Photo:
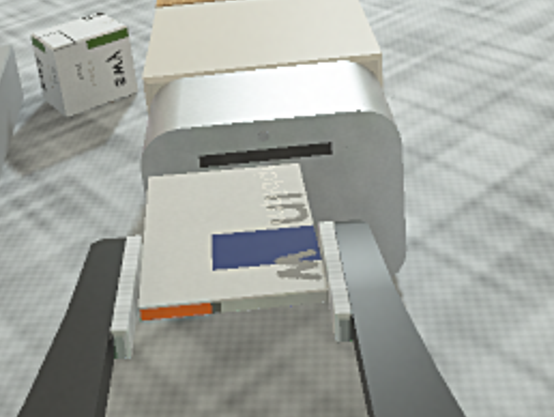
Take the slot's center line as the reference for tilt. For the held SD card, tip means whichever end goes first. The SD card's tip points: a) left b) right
a

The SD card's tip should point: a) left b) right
b

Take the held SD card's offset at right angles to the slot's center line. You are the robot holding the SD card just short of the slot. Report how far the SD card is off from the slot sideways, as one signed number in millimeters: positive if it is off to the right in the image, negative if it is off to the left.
-7.2 mm

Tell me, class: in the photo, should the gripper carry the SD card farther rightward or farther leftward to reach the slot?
It should carry it farther rightward.

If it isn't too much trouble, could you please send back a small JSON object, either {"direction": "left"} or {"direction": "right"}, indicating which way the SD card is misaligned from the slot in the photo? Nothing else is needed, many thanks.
{"direction": "left"}

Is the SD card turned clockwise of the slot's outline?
Yes.

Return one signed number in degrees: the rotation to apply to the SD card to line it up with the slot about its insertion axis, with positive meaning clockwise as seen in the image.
-2

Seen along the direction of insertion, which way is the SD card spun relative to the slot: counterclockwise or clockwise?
It's spun clockwise.

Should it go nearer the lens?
No
